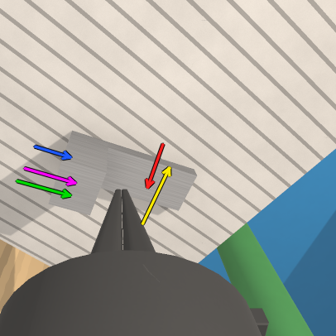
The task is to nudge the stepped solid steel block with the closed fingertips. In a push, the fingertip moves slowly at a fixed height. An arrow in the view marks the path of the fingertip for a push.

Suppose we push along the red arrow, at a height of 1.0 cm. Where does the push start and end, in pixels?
From (162, 144) to (147, 187)

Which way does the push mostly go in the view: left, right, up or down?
down

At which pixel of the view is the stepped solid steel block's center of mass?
(104, 173)

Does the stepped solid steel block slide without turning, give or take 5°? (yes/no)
no
